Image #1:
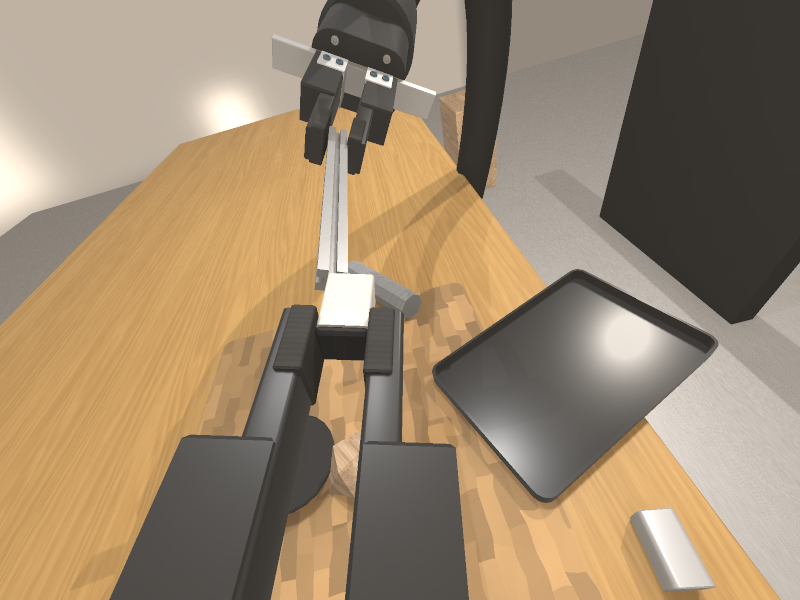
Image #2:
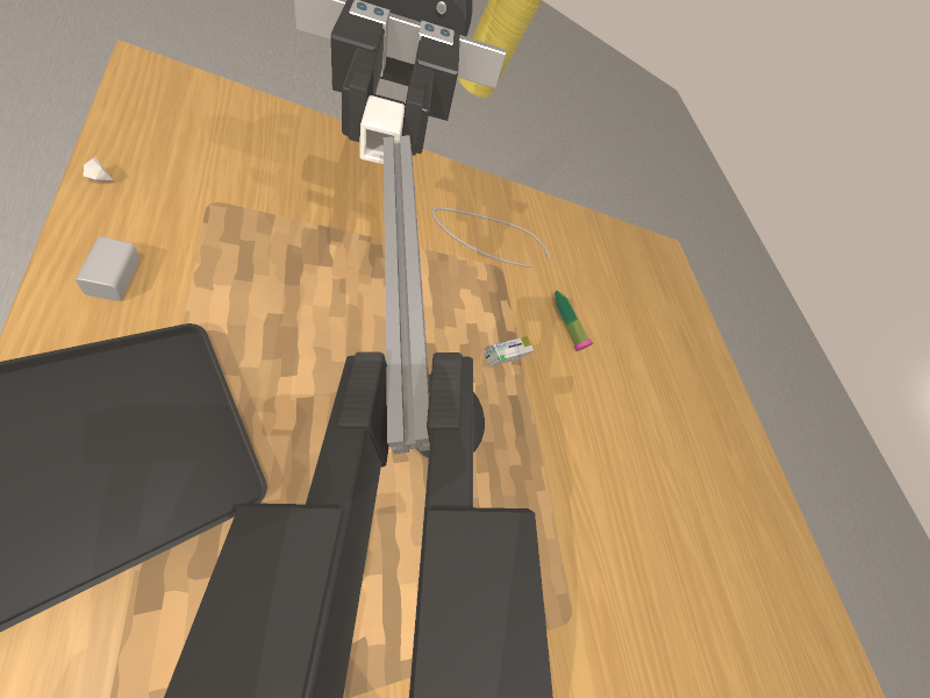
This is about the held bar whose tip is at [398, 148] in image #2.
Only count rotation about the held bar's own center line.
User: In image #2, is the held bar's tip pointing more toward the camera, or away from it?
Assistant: Away
